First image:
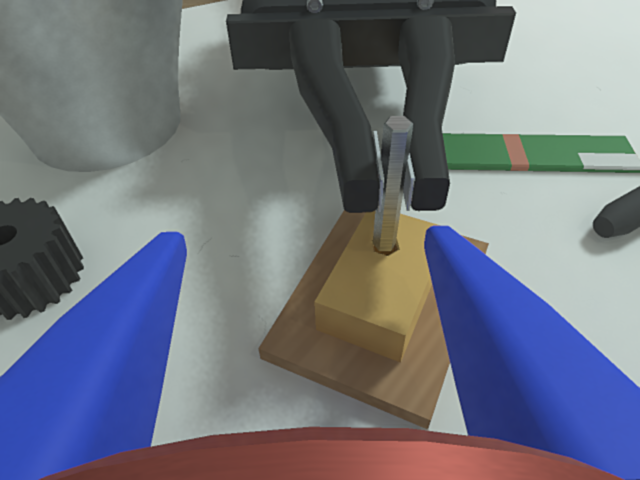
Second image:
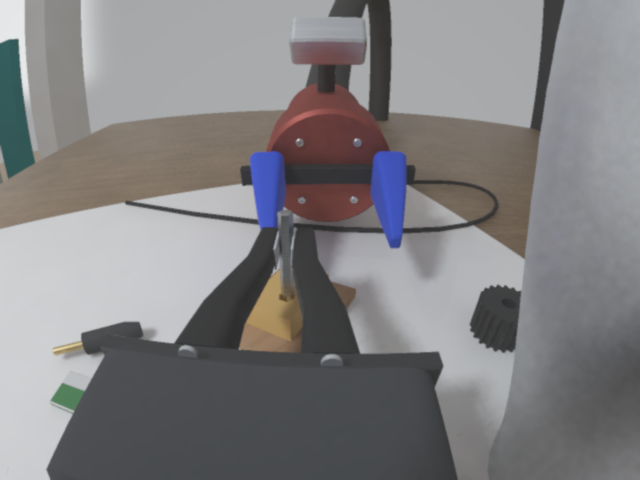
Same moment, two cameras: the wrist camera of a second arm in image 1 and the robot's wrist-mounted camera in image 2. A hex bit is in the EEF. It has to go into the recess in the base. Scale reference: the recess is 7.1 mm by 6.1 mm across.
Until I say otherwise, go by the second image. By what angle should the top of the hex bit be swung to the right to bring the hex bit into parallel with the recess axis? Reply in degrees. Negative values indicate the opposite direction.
0

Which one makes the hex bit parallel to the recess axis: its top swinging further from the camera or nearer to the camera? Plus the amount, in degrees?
Nearer, 2 degrees

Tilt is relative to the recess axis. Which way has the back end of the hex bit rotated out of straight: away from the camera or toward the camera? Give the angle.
Away from the camera, 2°

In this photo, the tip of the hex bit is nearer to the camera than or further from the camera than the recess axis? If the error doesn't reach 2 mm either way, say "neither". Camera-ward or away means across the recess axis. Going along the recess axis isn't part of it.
neither
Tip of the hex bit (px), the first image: (384, 243)
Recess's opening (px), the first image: (385, 245)
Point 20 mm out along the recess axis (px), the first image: (391, 189)
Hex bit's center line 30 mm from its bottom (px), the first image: (394, 156)
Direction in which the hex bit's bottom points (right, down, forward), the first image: [0.02, 0.65, 0.76]
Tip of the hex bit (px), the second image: (287, 293)
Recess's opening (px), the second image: (286, 296)
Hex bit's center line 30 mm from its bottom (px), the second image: (285, 233)
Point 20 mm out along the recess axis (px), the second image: (285, 258)
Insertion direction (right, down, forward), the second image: [-0.02, 0.87, 0.49]
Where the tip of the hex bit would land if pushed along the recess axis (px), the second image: (287, 295)
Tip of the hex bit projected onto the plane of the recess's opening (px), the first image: (383, 246)

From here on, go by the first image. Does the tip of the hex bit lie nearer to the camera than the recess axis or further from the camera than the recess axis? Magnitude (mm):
Nearer, 0.7 mm

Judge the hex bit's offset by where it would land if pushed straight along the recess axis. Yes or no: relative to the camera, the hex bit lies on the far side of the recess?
No

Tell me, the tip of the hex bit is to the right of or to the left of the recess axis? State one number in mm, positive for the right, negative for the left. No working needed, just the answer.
-0.4
